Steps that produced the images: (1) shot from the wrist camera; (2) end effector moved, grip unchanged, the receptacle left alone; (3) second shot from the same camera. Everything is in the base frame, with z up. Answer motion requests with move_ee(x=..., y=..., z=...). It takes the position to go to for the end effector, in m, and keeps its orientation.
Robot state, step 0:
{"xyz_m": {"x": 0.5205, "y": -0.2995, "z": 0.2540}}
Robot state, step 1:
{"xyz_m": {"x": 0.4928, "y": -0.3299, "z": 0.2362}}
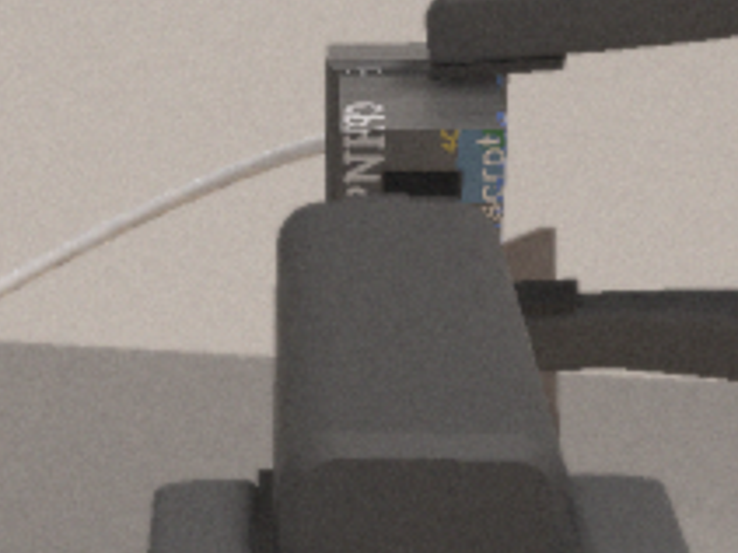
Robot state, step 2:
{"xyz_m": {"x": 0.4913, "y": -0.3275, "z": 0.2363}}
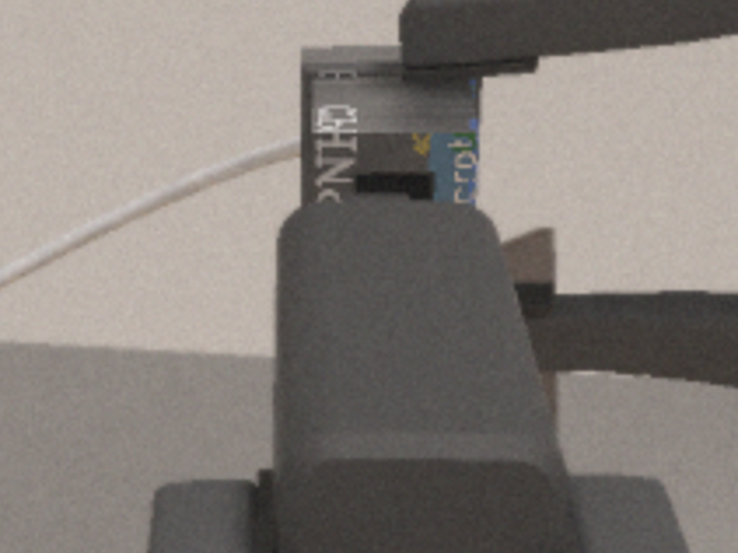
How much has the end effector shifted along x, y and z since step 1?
{"x": -0.0015, "y": 0.0024, "z": 0.0001}
